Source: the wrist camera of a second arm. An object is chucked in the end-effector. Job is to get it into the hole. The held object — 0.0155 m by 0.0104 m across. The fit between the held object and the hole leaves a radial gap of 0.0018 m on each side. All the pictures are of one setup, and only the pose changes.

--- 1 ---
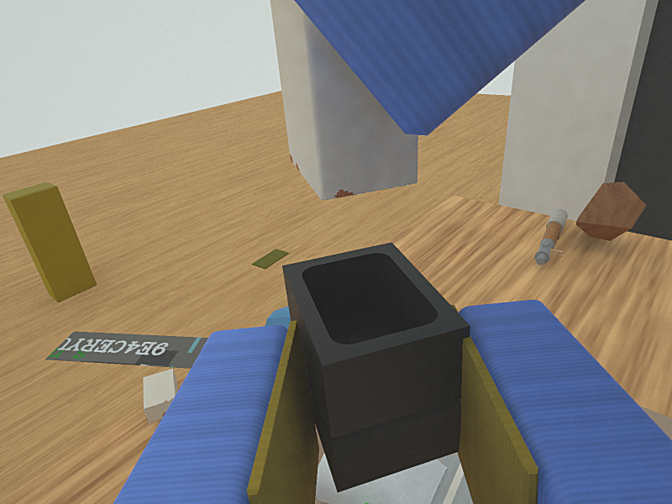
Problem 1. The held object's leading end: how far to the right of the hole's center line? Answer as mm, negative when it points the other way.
-1.1
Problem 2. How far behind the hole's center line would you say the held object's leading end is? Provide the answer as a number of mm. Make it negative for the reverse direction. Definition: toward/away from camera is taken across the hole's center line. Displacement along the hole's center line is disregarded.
-1.2
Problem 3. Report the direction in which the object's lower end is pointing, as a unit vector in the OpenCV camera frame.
[0.08, 0.87, 0.48]
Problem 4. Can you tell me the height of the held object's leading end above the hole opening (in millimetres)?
17.6 mm

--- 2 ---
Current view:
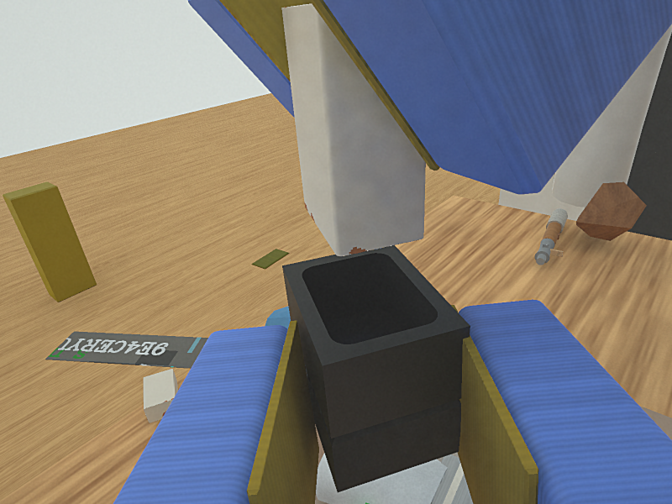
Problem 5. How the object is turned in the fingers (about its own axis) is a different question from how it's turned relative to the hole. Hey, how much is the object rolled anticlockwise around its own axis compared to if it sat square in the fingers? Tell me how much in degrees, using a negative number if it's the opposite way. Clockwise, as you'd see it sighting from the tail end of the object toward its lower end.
-14.5
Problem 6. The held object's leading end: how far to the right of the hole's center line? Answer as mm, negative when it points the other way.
-0.1
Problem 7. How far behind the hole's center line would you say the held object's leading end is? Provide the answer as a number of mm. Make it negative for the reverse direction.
-0.1
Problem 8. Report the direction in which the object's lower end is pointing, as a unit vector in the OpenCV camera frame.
[0.07, 0.87, 0.49]
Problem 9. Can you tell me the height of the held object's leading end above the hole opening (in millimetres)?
10.6 mm

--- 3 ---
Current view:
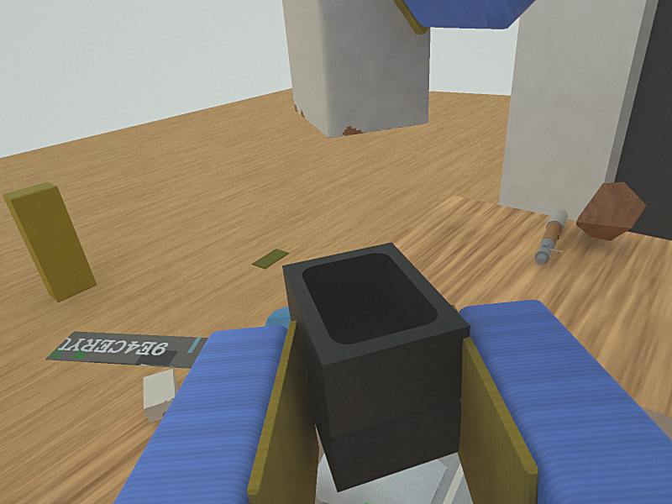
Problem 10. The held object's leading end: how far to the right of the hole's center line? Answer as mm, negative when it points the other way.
0.0
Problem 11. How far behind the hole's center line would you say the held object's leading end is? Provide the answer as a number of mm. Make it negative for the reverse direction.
0.0
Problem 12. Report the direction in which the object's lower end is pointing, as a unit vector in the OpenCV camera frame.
[0.07, 0.87, 0.49]
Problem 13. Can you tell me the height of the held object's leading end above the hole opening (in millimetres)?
23.3 mm

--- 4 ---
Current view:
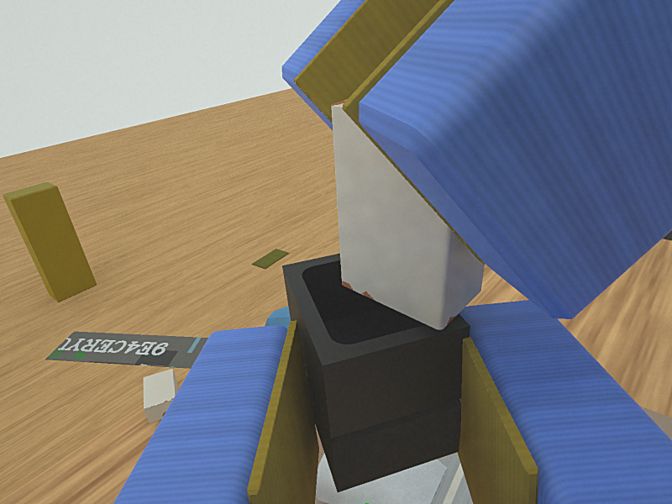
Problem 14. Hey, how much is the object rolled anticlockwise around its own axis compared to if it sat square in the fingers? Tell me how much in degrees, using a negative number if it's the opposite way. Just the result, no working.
30.9
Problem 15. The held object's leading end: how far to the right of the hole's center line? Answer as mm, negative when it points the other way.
6.1
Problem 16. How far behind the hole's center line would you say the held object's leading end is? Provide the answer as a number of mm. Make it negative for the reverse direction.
-0.4
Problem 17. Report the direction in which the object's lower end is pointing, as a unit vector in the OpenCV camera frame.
[0.06, 0.86, 0.52]
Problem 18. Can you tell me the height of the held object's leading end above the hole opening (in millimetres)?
0.9 mm

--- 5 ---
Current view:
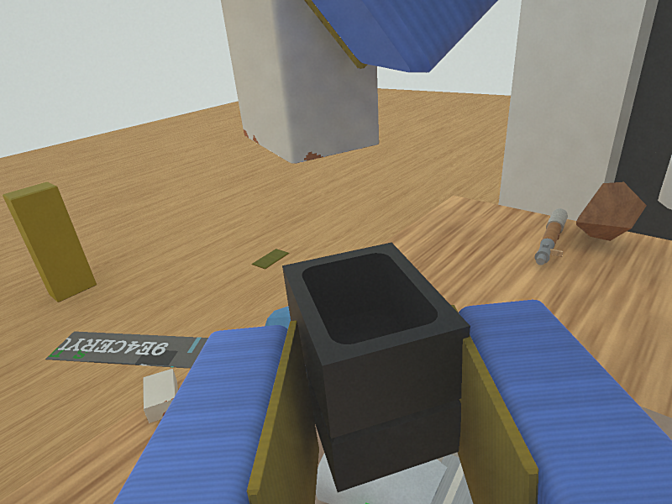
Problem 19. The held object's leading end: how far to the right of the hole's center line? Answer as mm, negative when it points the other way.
-5.6
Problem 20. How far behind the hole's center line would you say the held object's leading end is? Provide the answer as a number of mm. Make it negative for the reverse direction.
1.4
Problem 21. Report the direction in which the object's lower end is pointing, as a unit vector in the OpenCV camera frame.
[0.07, 0.87, 0.49]
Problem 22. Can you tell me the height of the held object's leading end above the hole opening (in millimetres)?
20.8 mm

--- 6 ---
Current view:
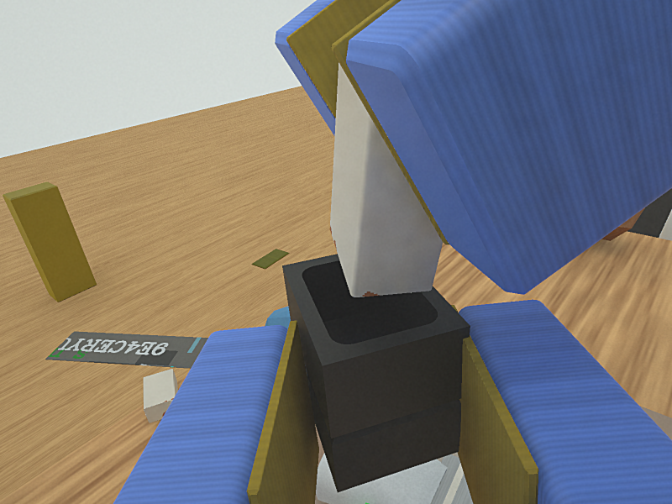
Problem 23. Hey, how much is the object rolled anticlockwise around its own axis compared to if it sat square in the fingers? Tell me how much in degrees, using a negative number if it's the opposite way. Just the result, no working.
-5.9
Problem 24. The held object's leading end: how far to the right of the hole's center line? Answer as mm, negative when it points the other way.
1.9
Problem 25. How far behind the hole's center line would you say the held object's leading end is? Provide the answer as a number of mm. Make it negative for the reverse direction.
2.3
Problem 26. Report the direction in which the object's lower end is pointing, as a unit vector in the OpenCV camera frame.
[-0.05, 0.80, 0.60]
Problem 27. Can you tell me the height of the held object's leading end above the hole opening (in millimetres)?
4.1 mm

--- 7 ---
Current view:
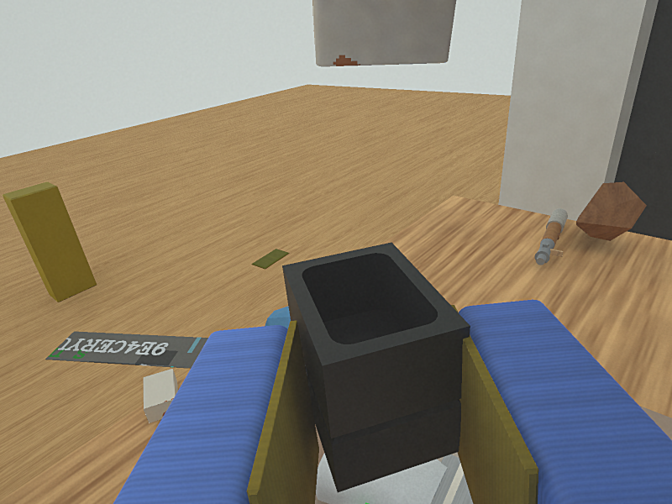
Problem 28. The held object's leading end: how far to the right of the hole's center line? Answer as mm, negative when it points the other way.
2.0
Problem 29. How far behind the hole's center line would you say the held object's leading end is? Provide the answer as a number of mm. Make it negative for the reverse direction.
-5.3
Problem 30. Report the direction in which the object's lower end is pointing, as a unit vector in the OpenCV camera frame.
[0.01, 0.77, 0.63]
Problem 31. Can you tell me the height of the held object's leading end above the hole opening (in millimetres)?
31.1 mm
